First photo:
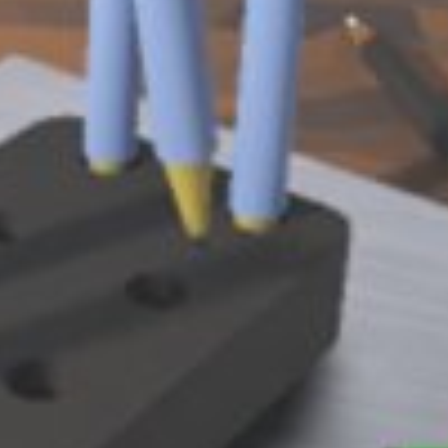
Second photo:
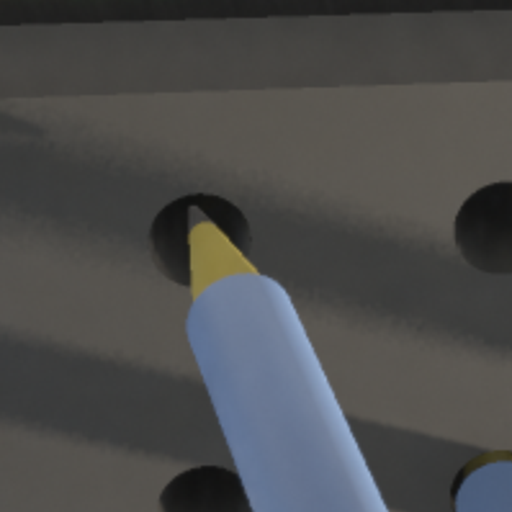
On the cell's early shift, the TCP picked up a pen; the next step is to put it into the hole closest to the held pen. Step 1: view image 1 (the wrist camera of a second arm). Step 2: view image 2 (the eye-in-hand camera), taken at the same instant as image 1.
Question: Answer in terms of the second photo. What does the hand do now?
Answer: Swing the pen's back end 10° left and 6° to the near side, pivoting on its leading end. Move the pen 8 mm to the far side. Then push it straight in.
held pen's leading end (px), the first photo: x=201, y=257
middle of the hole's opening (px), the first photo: x=156, y=290
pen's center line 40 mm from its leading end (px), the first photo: x=175, y=52
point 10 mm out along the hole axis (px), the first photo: x=159, y=240
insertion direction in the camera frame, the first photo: [-0.04, 0.91, 0.42]
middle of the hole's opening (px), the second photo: x=199, y=240
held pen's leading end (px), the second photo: x=193, y=209
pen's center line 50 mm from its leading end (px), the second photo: x=310, y=489
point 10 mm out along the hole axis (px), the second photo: x=202, y=281
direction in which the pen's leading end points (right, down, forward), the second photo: [-0.28, -0.40, 0.87]
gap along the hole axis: 9 mm
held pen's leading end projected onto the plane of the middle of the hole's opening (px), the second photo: x=191, y=173
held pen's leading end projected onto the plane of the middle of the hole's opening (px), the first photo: x=197, y=304
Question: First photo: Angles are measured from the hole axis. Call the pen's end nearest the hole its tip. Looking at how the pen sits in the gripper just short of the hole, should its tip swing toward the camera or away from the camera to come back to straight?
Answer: Its tip should swing 6° toward the camera.
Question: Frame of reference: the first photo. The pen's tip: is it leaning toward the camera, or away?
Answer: away
